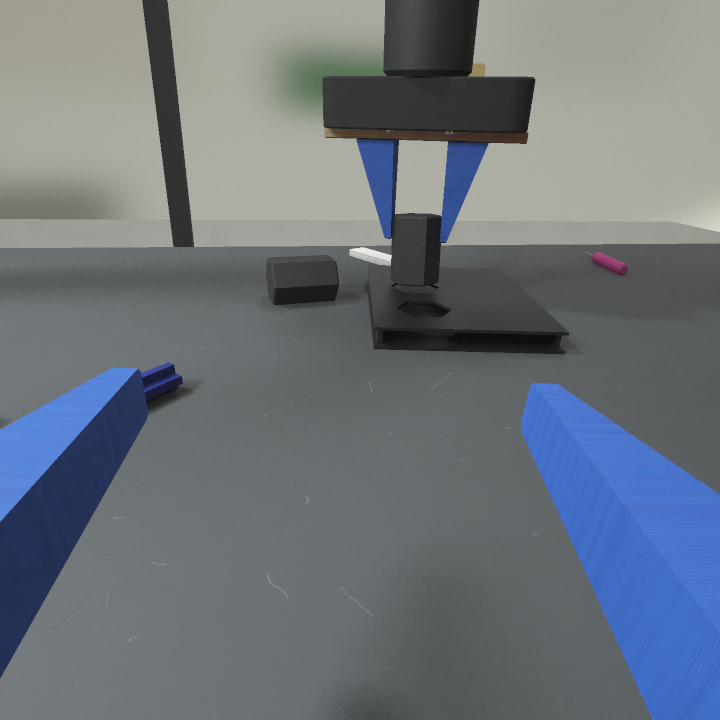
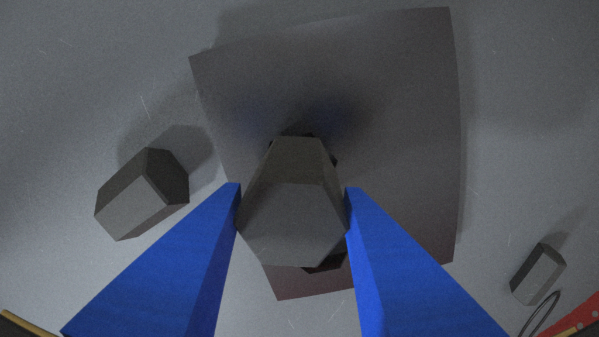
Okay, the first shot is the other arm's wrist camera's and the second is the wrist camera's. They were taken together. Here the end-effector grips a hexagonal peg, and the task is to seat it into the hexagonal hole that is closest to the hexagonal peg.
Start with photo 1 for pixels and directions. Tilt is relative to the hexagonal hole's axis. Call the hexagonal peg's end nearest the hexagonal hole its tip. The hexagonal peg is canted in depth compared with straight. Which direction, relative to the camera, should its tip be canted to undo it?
Away from the camera
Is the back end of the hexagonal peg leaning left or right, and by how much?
Left, 2°
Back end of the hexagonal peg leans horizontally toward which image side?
Left
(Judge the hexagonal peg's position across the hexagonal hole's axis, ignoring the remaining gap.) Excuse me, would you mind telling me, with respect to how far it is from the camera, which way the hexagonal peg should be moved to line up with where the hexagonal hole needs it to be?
Nearer the camera
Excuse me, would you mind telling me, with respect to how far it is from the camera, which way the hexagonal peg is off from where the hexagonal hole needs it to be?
Too far from the camera
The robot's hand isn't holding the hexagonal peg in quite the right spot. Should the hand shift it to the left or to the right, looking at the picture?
It should shift it to the right.
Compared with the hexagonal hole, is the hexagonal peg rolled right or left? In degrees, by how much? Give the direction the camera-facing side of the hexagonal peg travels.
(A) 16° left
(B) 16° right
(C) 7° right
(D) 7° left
A
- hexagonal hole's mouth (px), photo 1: (414, 286)
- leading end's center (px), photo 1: (414, 282)
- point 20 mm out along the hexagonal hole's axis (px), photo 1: (417, 257)
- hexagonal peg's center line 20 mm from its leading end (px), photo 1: (415, 252)
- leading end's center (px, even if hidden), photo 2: (296, 169)
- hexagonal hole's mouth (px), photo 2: (298, 169)
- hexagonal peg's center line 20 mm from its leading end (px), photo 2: (294, 190)
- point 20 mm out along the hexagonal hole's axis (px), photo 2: (299, 192)
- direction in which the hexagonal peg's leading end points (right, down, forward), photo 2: [0.01, -0.37, 0.93]
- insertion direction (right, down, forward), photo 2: [-0.03, -0.43, 0.90]
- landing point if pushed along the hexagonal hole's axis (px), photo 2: (296, 167)
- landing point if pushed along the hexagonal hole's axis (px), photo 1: (413, 286)
